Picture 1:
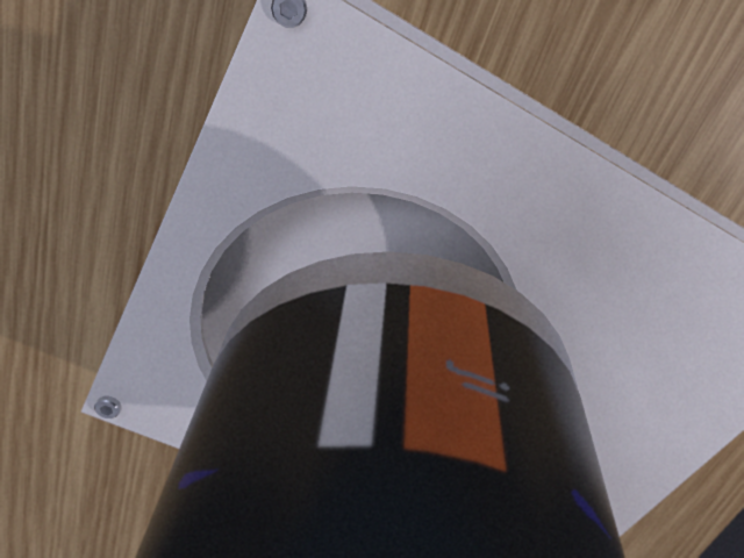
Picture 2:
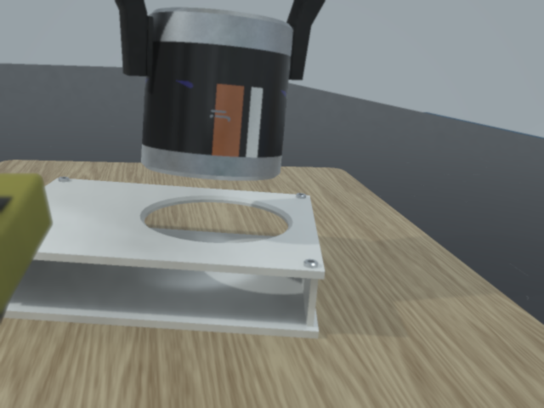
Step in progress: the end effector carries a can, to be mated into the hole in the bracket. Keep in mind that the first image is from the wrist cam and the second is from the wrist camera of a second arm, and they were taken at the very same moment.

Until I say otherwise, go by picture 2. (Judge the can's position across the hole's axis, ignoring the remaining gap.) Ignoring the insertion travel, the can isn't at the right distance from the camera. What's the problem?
It's too close to the camera.
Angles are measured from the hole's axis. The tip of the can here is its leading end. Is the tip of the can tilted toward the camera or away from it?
toward
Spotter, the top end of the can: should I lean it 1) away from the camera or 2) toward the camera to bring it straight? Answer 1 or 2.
2
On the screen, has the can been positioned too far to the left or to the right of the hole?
It has been positioned too far to the left.
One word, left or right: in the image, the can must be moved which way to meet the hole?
right
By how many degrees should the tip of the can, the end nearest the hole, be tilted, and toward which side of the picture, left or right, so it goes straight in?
2° to the right
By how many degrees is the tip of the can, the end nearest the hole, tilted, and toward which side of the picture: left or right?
2° to the left
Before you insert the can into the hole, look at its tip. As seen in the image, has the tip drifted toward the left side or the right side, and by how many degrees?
The left side, 2 degrees
